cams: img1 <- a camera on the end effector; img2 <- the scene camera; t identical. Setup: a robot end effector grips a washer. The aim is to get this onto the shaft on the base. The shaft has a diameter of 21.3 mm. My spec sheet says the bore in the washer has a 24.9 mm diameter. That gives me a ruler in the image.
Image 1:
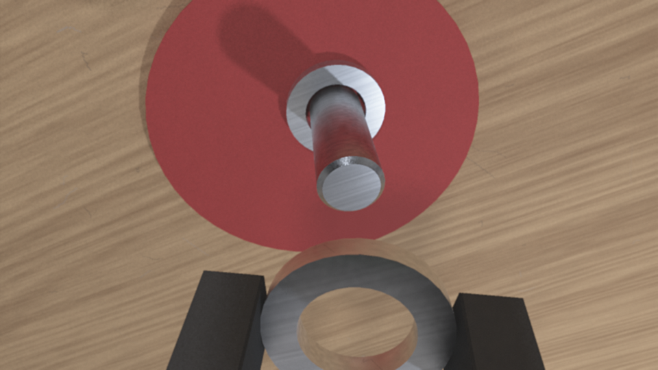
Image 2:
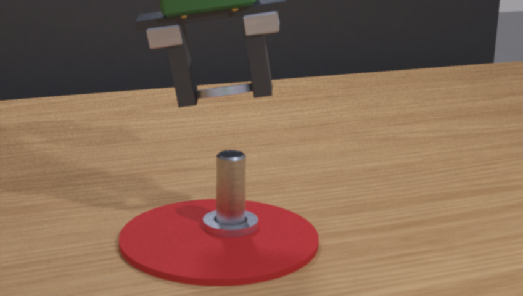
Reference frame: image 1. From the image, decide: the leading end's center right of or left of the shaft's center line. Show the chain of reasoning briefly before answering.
Leading end at (356, 315), shaft at (351, 188)
Gap along the axis ≈ 43.5 mm
Pushed straight on, it lands at (337, 193)
Its miss has a component of 14.8 px left
Scale that way ≈ 3.27 px/mm
Offset = 14.8 / 3.27 = 4.5 mm
Final answer: Left
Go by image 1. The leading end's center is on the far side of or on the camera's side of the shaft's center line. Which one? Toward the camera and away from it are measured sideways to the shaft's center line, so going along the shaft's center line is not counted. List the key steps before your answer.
Image 1: leading end at (356, 315), shaft at (351, 188)
Image 2: leading end at (225, 95), shaft at (231, 153)
Let g be the gap along the axis, d the offset away from image 1's camera, and s the offset to the right in image 1
s ≈ -4.5 mm
In image 1 it looks 27.4 mm out along the axis: 0.62 g + 0.78 d + 0.02 s = 27.4
In image 2 it looks 40.9 mm out along the axis: 0.95 g - 0.31 d + 0.04 s = 40.9
Solving: g = 43.5 mm, d = 0.7 mm
Final answer: Far side
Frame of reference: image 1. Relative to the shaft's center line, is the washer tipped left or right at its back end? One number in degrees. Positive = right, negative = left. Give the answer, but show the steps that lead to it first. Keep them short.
Leading end at (356, 315)
10 mm back along its center line: (356, 352)
If it were straight, that would be at (363, 358)
The difference has a component of 5.7 px left
At about 5.07 px/mm, that's 5.7 / 5.07 = 1.1 mm
Its back end leans asin(1.1 / 10) = 6° that way, so its leading end points right
Final answer: -6
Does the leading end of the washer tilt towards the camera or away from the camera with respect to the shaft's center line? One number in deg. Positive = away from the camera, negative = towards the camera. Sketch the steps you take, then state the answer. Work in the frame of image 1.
Leading end at (356, 315)
10 mm back along its center line: (356, 352)
If it were straight, that would be at (363, 358)
The difference has a component of 6.3 px towards the camera
At about 2.7 px/mm, that's 6.3 / 2.7 = 2.3 mm
Its back end leans asin(2.3 / 10) = 13° that way, so its leading end points away from the camera
Final answer: 13
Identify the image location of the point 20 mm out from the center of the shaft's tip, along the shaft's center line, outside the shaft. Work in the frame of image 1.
(361, 234)
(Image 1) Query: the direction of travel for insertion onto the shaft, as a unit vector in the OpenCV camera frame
[-0.08, -0.60, 0.80]
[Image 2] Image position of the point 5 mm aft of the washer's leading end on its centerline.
(224, 87)
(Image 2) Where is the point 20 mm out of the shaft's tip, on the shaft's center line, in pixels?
(231, 126)
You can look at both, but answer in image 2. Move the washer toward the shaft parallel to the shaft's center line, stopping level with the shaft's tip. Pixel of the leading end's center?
(225, 154)
